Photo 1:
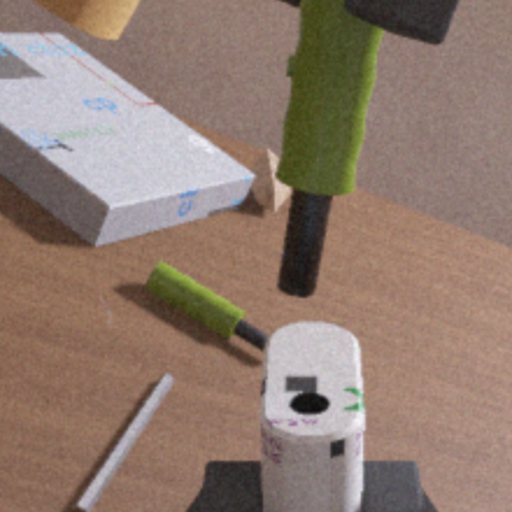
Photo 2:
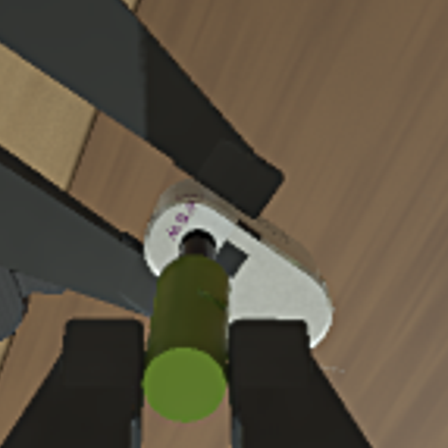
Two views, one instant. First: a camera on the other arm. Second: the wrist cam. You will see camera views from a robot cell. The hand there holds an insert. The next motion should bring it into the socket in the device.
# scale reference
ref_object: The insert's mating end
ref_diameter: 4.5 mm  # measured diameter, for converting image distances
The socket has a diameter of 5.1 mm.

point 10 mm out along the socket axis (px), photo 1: (309, 333)
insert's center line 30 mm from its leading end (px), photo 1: (344, 9)
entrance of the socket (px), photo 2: (198, 247)
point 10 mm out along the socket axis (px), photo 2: (196, 258)
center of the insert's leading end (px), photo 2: (197, 253)
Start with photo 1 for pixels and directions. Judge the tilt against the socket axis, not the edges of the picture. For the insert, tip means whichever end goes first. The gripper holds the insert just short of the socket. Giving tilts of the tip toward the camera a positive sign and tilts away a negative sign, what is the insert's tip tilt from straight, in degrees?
+5°
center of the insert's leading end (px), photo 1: (295, 289)
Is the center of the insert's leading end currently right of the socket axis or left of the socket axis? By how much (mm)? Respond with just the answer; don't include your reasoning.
left, 2 mm
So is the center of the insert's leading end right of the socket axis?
no
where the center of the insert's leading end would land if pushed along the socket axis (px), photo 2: (198, 234)
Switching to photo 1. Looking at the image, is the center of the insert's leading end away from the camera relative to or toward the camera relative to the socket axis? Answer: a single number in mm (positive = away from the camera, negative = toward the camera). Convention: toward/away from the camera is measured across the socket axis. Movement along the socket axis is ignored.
-1
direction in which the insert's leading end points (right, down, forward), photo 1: [-0.17, 0.86, 0.48]
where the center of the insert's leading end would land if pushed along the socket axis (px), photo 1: (297, 407)
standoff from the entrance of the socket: 16 mm
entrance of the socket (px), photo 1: (309, 403)
